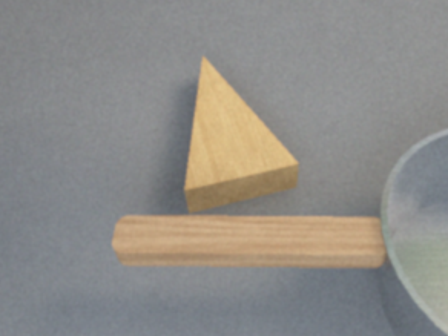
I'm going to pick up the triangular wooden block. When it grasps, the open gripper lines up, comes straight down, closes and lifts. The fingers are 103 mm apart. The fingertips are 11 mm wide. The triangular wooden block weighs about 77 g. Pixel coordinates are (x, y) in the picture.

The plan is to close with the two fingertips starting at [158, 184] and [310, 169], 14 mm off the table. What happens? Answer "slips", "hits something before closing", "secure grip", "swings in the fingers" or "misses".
secure grip
